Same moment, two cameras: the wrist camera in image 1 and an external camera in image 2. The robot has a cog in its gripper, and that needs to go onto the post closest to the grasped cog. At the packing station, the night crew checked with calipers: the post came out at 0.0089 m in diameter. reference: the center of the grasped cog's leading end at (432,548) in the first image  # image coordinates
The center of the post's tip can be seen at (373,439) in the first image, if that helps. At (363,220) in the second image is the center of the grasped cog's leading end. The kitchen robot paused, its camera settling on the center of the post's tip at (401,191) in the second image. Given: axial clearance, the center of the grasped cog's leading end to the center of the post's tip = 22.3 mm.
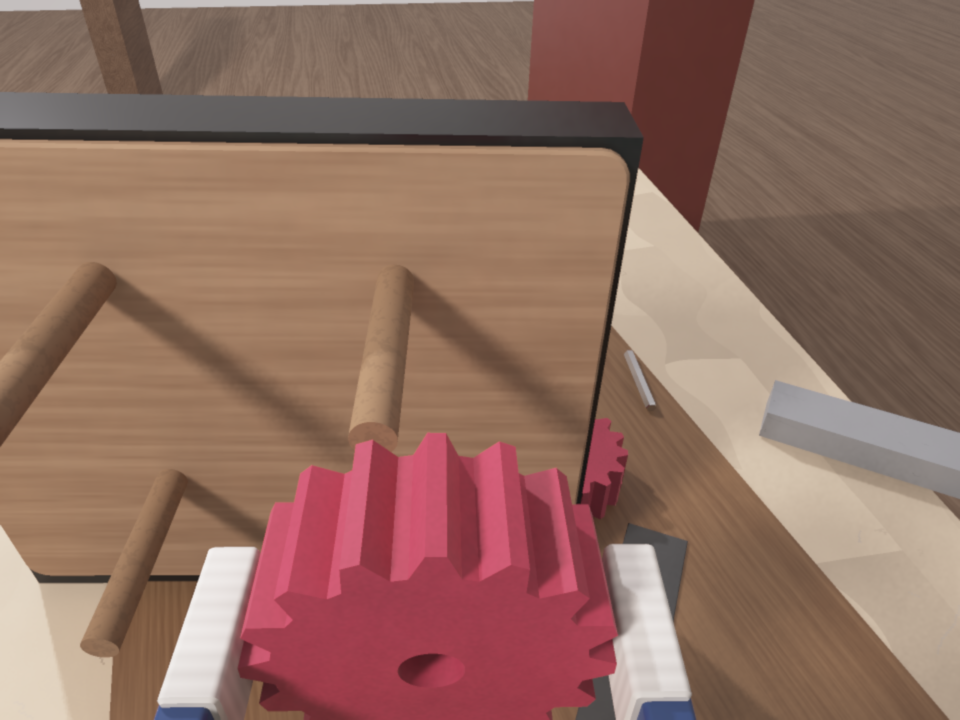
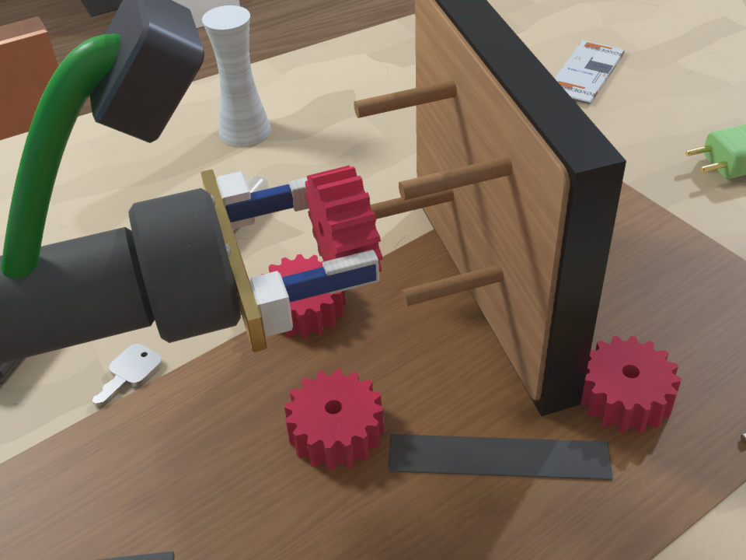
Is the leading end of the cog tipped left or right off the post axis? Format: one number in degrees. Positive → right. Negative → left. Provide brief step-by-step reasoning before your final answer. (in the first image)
Leading end at (432,548)
10 mm back along its center line: (432,606)
If it were straight, that would be at (430,606)
The difference has a component of 1.7 px right
At about 6.86 px/mm, that's 1.7 / 6.86 = 0.2 mm
Its tail end leans asin(0.2 / 10) = 1° that way, so its leading end points left
Answer: -1
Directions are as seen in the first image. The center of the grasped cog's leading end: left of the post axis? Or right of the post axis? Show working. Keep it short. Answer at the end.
Leading end at (432,548), post at (373,439)
Gap along the axis ≈ 22.3 mm
Pushed straight on, it lands at (437,446)
Its miss has a component of 64.4 px right
Scale that way ≈ 5.55 px/mm
Offset = 64.4 / 5.55 = 11.6 mm
Answer: Right
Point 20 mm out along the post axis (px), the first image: (360,530)
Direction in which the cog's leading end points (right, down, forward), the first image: [-0.04, -0.62, 0.78]
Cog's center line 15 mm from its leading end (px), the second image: (331,228)
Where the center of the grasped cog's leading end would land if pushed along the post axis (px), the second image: (410,209)
